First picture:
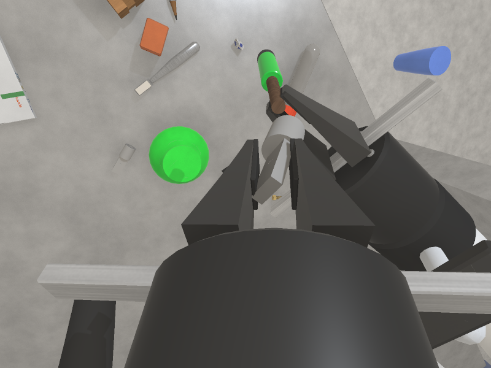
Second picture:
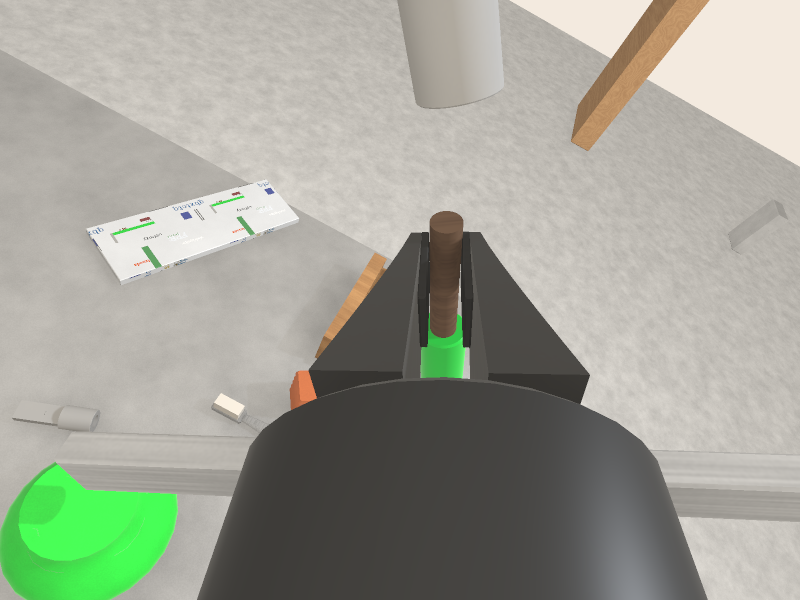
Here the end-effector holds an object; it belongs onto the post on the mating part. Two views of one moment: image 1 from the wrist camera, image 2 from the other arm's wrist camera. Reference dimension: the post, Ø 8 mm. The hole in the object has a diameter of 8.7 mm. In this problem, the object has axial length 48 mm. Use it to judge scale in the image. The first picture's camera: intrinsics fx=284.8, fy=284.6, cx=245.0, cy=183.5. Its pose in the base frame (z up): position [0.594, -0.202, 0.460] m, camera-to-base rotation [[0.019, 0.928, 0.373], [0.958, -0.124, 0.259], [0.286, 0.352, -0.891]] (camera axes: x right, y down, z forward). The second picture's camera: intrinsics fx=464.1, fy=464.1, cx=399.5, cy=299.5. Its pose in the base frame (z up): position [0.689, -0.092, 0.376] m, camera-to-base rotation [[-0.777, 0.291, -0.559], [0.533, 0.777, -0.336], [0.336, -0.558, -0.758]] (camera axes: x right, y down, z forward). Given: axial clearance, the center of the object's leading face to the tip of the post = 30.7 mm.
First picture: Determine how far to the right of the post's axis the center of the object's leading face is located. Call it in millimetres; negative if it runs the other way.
1
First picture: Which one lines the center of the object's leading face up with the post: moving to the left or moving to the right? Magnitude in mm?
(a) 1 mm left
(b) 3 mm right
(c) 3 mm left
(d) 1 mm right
a
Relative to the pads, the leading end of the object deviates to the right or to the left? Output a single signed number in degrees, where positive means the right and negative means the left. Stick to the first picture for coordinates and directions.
11
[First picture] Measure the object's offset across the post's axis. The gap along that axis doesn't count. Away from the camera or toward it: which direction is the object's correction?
Away from the camera.
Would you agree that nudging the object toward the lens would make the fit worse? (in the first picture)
Yes
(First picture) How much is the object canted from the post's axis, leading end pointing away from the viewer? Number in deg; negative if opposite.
6
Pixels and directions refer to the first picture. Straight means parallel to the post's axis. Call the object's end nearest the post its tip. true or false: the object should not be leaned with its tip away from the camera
true
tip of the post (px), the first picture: (278, 107)
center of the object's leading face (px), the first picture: (287, 131)
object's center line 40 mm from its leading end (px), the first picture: (270, 178)
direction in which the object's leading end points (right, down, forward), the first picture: [0.27, -0.59, 0.76]
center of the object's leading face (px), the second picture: (459, 94)
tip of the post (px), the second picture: (446, 221)
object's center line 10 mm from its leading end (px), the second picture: (451, 34)
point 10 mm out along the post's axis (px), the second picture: (447, 187)
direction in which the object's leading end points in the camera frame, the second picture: [0.21, 0.79, 0.58]
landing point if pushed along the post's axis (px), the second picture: (453, 221)
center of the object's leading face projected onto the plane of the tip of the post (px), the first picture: (280, 105)
